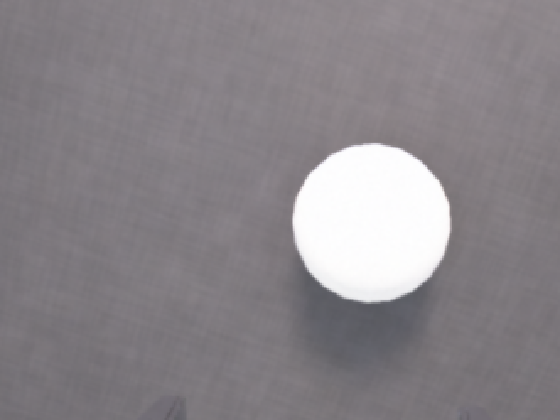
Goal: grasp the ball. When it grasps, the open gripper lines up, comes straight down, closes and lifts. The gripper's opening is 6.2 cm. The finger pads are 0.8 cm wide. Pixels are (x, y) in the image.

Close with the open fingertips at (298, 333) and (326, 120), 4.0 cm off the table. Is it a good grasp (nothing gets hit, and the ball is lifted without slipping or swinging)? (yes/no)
no
